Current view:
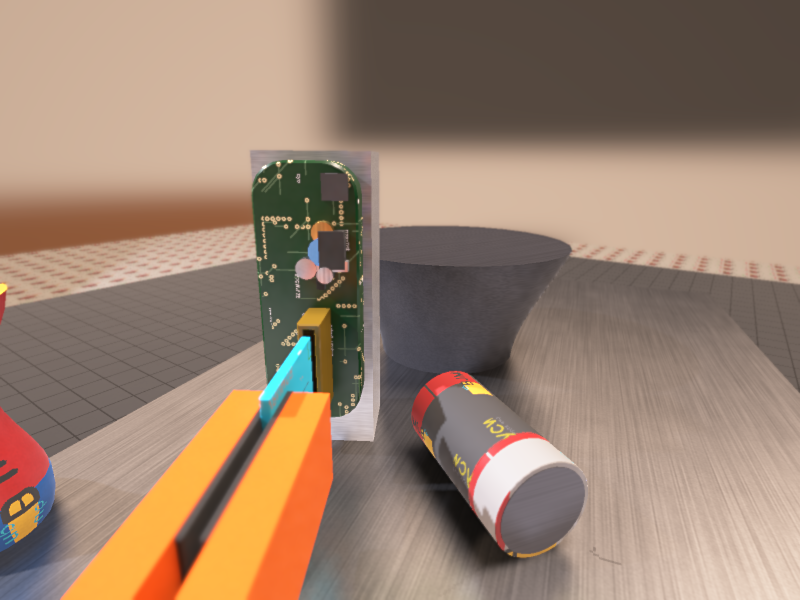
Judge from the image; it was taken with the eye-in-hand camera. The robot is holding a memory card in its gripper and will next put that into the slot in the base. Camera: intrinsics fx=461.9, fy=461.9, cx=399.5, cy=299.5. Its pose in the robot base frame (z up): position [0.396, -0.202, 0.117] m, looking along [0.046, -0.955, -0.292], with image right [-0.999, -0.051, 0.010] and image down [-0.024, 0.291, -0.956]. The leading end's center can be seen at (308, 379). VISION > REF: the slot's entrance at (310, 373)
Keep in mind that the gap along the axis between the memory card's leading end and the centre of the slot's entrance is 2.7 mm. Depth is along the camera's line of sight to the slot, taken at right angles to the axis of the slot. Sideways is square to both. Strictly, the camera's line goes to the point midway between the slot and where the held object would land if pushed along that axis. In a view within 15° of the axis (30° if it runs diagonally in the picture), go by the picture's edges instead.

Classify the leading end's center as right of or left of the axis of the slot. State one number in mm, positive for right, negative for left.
+0.2
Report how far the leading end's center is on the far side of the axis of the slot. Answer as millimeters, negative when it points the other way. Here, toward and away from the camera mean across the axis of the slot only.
+0.3
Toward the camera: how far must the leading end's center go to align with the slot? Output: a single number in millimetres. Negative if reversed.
+0.3
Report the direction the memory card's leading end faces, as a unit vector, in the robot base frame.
[0.00, -1.00, 0.00]
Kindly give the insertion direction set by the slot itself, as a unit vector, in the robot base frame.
[0.00, -1.00, 0.00]
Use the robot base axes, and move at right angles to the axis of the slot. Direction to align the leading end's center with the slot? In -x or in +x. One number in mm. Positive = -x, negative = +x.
0.0
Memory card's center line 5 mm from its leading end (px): (303, 388)
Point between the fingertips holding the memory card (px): (285, 433)
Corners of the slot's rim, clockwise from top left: (302, 329), (314, 330), (318, 415), (307, 415)
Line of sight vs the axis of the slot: 29.3°
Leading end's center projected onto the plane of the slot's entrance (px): (310, 375)
